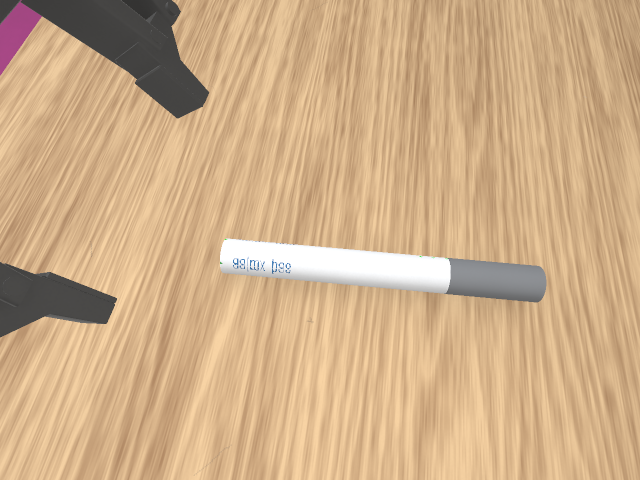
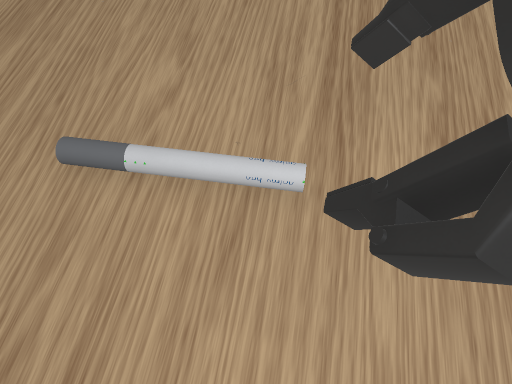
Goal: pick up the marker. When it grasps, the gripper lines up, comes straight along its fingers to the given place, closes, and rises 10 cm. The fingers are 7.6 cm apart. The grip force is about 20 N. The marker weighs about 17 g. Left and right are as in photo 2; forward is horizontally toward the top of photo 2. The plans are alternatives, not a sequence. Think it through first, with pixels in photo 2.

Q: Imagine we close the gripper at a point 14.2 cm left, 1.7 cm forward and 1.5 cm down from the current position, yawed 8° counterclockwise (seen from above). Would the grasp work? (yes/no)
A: Open fingertips: (11, 185) and (74, 61)
Their height above the table: 4.3 cm
Way in: clear.
Between the pads: nothing. They close 2.7 cm short of it.
Answer: no

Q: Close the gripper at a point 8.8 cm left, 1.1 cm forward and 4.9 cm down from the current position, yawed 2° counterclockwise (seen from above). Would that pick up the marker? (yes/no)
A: Open fingertips: (148, 225) and (191, 113)
Their height above the table: 0.9 cm
Way in: clear.
The fingers overlap it by 1.4 cm from their tips.
Width at the pads: 1.5 cm
Once gripped, the pads press on it about 5° from head-on.
Weight: about 17 g
Center of mass: (180, 163)
The pads can hold that.
Answer: yes

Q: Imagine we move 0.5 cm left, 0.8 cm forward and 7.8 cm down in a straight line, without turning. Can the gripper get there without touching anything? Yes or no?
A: Path of the gripper's tip: (353, 122) to (312, 192)
Height above the table: 5.8 cm to -2.0 cm
After 5.5 cm, a finger hits the table at (321, 247).
Answer: No

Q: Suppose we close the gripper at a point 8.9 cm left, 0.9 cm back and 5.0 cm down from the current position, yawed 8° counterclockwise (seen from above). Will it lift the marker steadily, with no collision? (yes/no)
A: Open fingertips: (149, 265) and (181, 139)
Their height above the table: 0.8 cm
Way in: clear.
The fingers overlap it by 1.5 cm from their tips.
Width at the pads: 1.5 cm
Once gripped, the pads press on it head-on.
Weight: about 17 g
Center of mass: (180, 163)
The pads can hold that.
Answer: yes

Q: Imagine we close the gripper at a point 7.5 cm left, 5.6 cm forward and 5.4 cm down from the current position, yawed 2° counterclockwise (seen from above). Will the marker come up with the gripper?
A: Open fingertips: (185, 156) and (218, 66)
Their height above the table: 0.4 cm
Way in: a finger hits the marker at (208, 159).
Answer: No.

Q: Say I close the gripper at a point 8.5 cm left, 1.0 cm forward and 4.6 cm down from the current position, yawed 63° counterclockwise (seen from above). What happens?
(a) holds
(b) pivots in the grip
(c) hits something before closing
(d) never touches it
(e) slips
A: Open fingertips: (134, 128) and (226, 203)
Their height above the table: 1.1 cm
Way in: clear.
The fingers overlap it by 1.1 cm from their tips.
They meet a corner or a slope.
That's too steep for friction to hold.
Answer: e

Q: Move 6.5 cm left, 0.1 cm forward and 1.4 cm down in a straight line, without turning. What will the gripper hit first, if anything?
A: Path of the gripper's tip: (353, 122) to (202, 141)
Height above the table: 5.8 cm to 4.4 cm
Nothing is in the way.
Answer: Nothing

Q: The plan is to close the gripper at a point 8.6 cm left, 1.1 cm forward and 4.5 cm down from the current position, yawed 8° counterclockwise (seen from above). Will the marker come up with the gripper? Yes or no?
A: Open fingertips: (158, 224) and (188, 108)
Their height above the table: 1.3 cm
Way in: clear.
The fingers overlap it by 1.0 cm from their tips.
Width at the pads: 1.5 cm
Once gripped, the pads press on it about 5° from head-on.
Weight: about 17 g
Center of mass: (180, 163)
The pads can hold that.
Answer: Yes
